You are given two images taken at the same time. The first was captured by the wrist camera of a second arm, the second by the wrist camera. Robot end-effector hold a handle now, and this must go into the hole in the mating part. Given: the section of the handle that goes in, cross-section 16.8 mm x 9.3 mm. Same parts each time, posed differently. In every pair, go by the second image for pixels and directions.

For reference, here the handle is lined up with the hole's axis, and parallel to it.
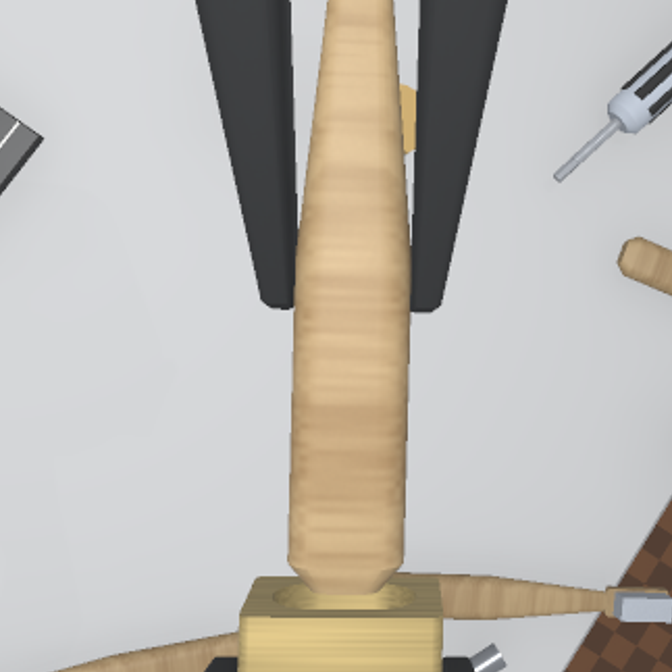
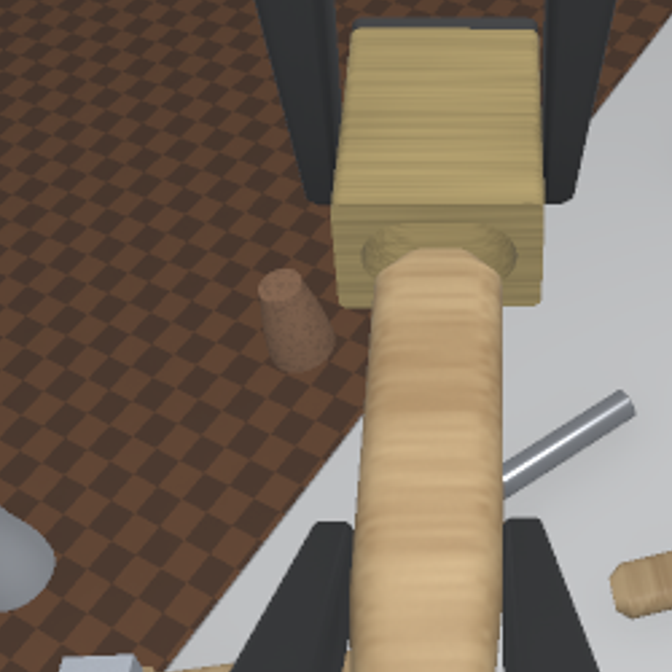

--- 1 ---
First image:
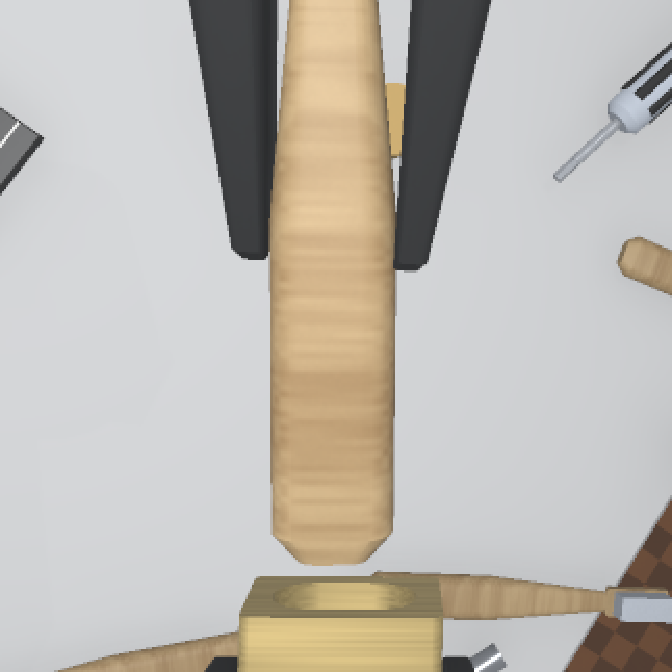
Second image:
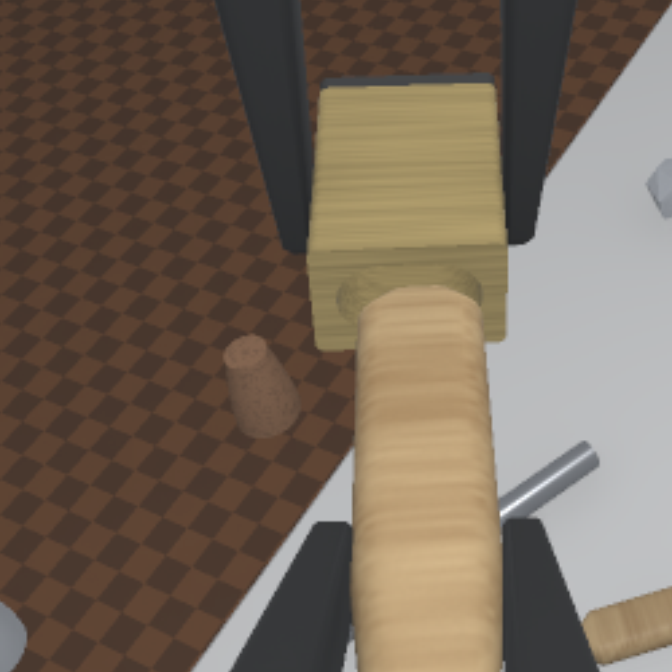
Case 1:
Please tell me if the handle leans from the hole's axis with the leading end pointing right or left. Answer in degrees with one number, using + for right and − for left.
-1
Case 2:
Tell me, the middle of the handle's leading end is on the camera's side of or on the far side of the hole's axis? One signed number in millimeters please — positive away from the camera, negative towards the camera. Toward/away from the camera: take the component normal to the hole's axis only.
-7.0
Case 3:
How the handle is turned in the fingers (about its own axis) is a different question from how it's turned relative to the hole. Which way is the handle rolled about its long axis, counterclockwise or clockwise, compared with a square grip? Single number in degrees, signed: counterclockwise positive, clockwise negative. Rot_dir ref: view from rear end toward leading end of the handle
0
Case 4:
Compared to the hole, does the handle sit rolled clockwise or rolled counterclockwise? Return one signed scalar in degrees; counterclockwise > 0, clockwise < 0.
0
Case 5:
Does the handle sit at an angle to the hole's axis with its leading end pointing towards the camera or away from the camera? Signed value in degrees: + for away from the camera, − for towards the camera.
+7
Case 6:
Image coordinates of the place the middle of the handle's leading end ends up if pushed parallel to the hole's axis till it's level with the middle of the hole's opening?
[419, 263]

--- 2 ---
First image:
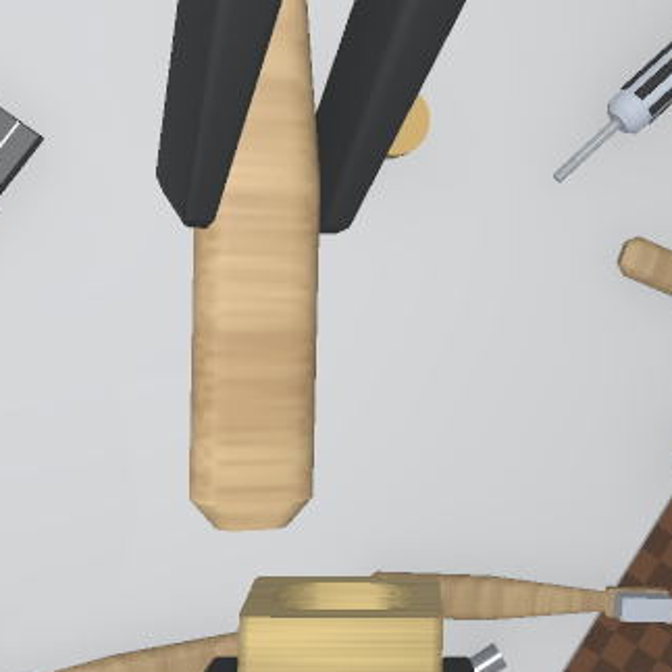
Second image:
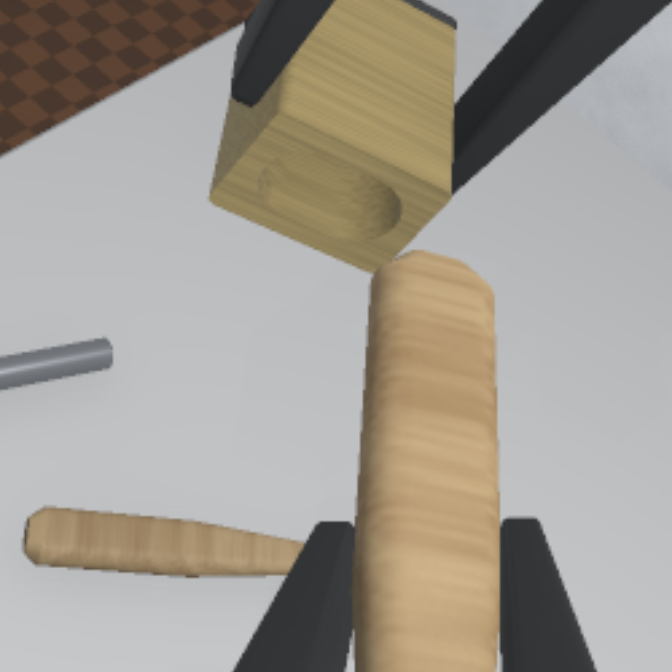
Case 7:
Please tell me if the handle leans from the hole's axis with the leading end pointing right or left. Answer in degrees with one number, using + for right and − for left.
-1
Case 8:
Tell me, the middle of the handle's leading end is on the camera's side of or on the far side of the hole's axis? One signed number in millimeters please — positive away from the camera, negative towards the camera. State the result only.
+0.1
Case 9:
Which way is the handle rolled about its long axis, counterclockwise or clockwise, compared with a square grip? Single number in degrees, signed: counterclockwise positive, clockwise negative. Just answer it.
-23
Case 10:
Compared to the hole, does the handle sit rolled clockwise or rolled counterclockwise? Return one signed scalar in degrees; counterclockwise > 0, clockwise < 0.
+12
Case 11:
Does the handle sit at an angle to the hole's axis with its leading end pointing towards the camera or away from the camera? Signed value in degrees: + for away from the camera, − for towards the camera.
+2
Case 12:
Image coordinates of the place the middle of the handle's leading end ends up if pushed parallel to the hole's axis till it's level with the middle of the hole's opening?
[435, 205]

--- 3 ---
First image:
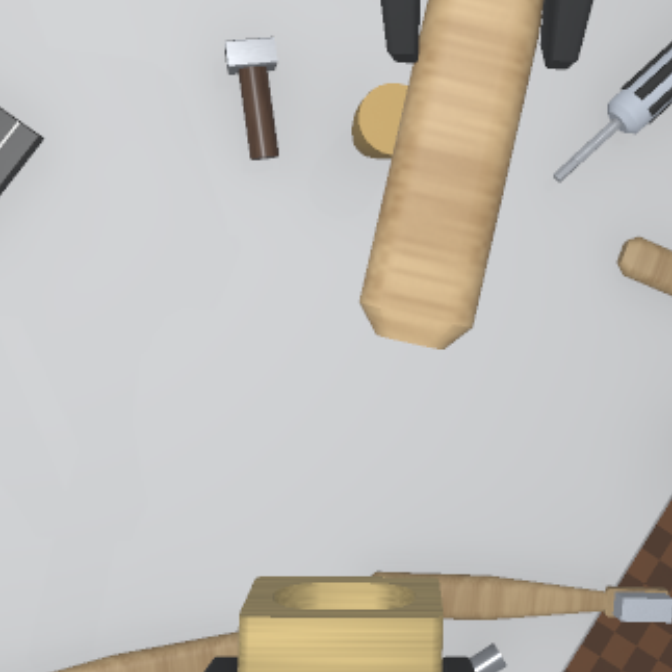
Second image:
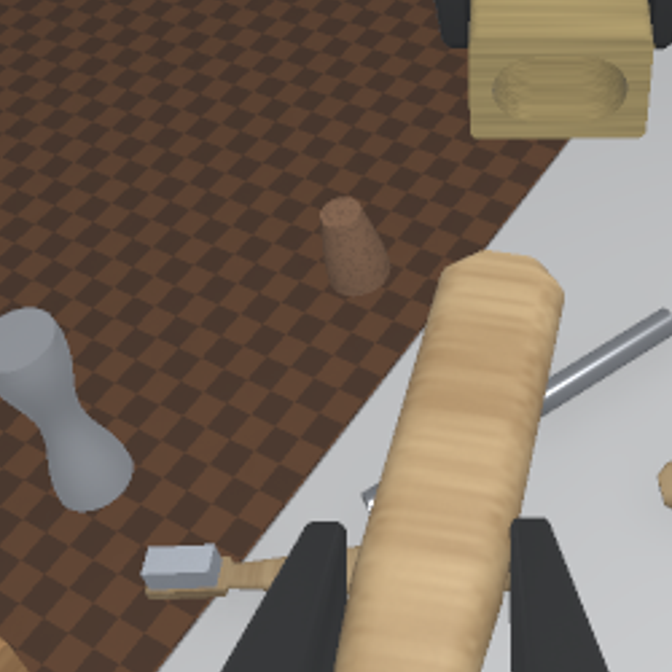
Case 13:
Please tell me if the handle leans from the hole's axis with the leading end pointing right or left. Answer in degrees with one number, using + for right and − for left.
+11
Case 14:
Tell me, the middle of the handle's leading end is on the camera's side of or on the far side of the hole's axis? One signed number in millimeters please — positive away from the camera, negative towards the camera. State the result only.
-1.7
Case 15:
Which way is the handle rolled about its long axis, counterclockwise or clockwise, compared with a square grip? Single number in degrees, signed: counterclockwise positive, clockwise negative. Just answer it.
0
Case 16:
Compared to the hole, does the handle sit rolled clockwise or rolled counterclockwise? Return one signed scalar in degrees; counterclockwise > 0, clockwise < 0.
0
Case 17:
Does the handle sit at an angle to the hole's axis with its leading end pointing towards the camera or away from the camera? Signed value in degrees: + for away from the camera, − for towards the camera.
+1
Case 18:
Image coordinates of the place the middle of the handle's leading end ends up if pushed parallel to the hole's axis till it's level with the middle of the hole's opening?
[505, 83]

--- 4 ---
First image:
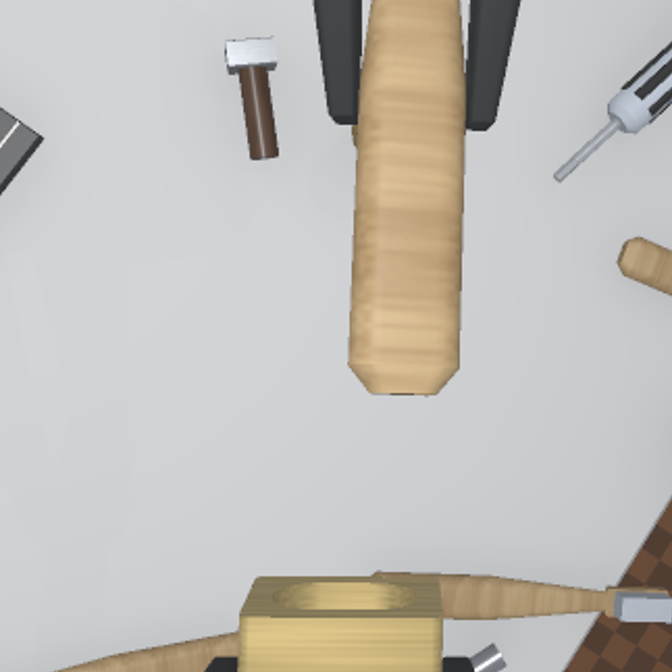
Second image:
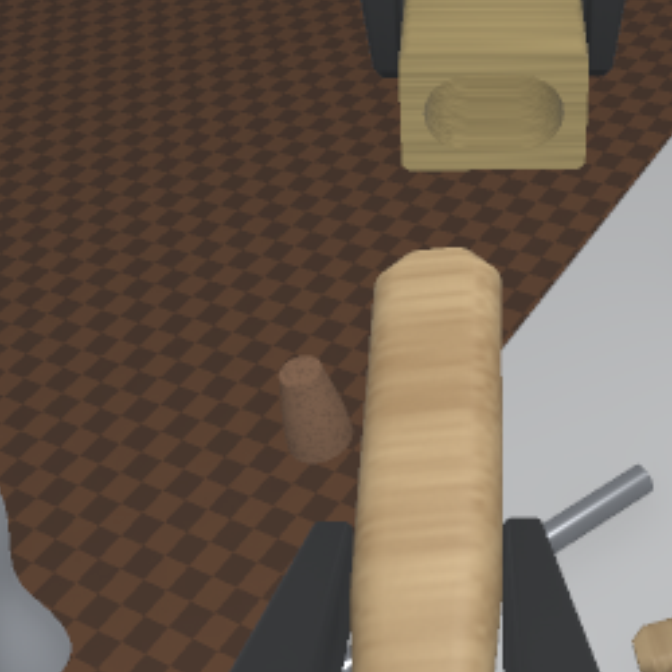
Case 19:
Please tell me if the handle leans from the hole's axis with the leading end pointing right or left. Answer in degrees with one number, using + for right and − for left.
0
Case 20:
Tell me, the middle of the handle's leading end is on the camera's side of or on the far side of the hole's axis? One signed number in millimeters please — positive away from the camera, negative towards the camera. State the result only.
+4.9
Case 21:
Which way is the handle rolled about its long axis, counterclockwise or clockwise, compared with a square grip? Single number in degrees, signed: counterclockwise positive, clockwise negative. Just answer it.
+8
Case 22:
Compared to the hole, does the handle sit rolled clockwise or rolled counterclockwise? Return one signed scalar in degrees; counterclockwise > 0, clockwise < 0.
+8
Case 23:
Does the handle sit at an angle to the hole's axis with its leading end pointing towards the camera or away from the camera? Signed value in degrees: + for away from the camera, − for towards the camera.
-9
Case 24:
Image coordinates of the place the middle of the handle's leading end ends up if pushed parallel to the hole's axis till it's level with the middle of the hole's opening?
[443, 140]
